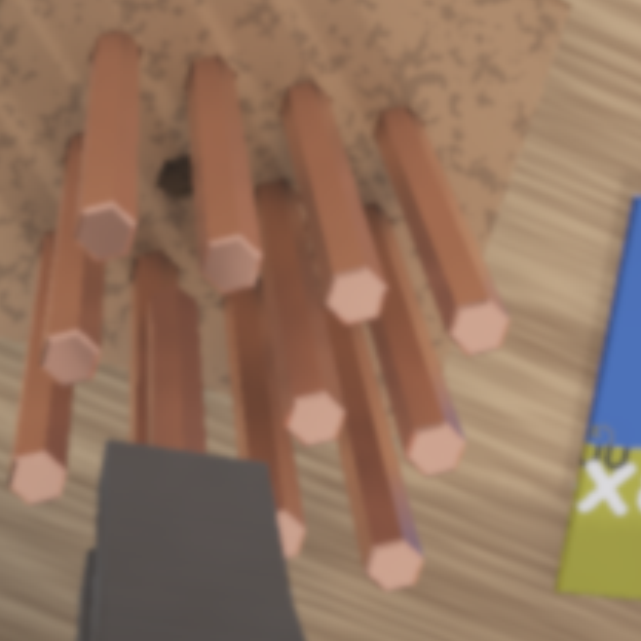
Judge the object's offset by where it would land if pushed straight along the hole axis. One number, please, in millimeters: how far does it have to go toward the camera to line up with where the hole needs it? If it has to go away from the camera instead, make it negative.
+6 mm

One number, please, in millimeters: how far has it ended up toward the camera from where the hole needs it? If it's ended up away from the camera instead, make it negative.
-6 mm

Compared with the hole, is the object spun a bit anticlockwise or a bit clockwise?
anticlockwise

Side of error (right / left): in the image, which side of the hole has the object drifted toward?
Left

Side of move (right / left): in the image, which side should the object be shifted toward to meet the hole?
Right

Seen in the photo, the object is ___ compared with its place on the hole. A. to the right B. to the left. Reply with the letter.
B
